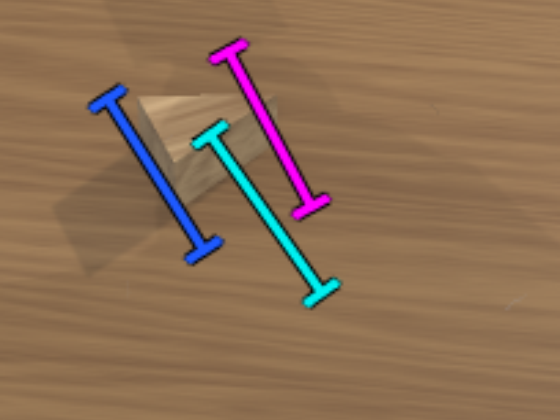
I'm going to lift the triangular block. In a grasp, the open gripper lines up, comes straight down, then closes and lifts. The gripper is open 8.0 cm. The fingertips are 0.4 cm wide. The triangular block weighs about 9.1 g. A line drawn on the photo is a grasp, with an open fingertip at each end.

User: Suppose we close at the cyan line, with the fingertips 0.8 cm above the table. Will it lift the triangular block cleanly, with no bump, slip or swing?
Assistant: No.
